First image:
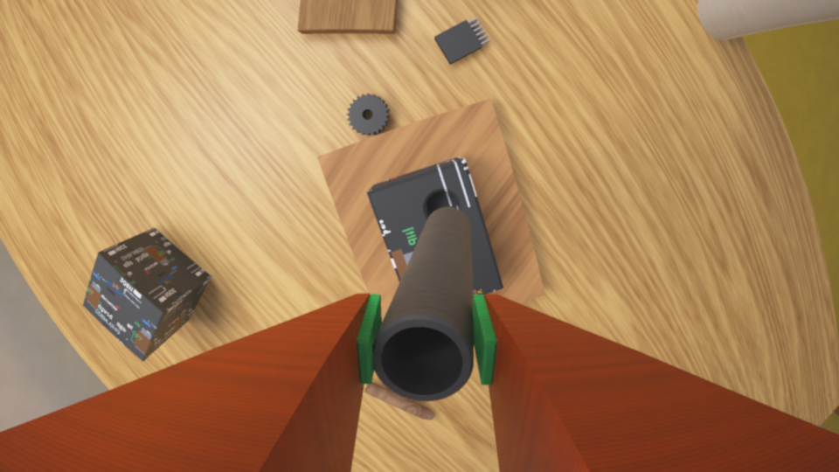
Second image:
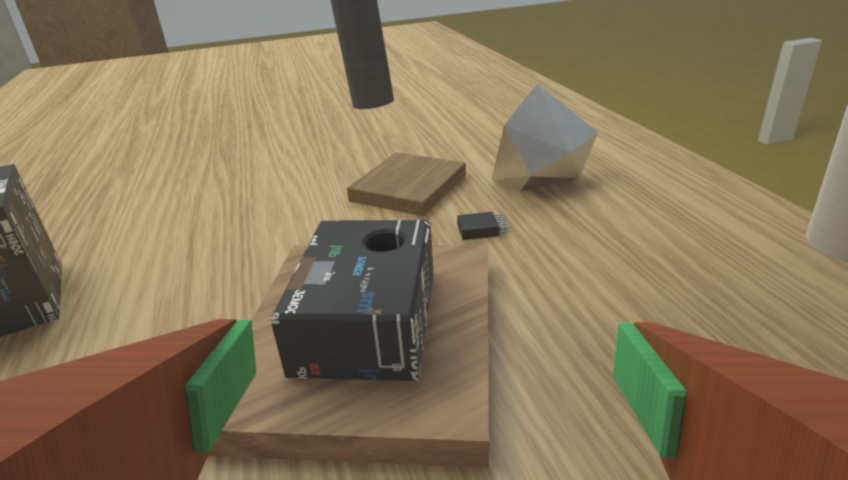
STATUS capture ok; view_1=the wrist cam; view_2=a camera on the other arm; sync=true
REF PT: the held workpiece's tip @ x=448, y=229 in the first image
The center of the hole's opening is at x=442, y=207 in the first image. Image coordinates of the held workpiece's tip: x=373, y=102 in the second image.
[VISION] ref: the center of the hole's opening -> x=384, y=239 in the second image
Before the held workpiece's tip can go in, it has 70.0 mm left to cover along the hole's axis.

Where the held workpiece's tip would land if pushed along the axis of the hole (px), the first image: x=442, y=200
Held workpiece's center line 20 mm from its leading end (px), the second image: x=364, y=57
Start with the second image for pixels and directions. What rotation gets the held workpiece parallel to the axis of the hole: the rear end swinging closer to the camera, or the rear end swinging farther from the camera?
Closer
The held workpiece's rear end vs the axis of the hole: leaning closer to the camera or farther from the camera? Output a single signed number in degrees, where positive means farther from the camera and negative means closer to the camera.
3
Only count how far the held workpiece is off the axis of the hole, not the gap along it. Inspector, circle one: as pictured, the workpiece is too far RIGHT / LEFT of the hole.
Right
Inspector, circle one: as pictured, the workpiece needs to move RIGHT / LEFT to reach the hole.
Left
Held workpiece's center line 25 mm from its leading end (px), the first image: x=444, y=245
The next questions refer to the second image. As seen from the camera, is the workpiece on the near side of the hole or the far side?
far
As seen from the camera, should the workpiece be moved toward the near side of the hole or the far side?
near
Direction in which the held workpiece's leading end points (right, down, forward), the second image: [0.15, 0.87, 0.48]
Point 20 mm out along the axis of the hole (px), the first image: x=443, y=214
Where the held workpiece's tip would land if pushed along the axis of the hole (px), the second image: x=387, y=235
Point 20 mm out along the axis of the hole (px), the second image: x=380, y=205
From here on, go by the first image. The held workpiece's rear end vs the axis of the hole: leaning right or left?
Left
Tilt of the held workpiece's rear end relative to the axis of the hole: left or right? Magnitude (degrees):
5° left
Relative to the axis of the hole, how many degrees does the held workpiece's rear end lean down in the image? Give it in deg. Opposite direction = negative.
0
